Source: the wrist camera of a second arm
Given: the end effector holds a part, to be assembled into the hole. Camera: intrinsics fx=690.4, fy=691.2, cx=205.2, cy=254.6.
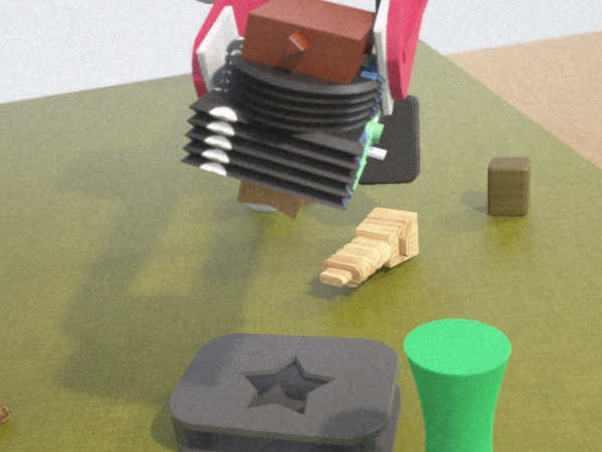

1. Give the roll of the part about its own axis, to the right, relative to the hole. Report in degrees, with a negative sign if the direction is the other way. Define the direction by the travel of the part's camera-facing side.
0
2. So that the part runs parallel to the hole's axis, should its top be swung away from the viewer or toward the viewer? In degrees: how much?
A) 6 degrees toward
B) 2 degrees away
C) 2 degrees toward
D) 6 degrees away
D
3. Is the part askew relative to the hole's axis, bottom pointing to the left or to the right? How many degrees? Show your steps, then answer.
Bottom at (276, 195)
30 mm back along its center line: (301, 92)
If it were straight, that would be at (262, 88)
The difference has a component of 37.8 px to the right
At about 3.89 px/mm, that's 37.8 / 3.89 = 9.7 mm
Its top leans asin(9.7 / 30) = 19° that way, so its bottom points to the left
=> left, 19 degrees
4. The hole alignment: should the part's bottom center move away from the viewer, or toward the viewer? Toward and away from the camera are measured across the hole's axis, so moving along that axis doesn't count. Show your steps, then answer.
Bottom at (276, 195), hole at (283, 384)
Gap along the axis ≈ 68.1 mm
Pushed straight in, it lands at (303, 393)
Its miss has a component of 11.4 px toward the viewer
Scale that way ≈ 1.86 px/mm
Offset = 11.4 / 1.86 = 6.1 mm
=> away
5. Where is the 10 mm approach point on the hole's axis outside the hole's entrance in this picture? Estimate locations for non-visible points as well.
(279, 359)
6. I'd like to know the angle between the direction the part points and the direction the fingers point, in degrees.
76 degrees
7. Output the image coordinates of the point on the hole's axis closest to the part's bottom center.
(254, 191)
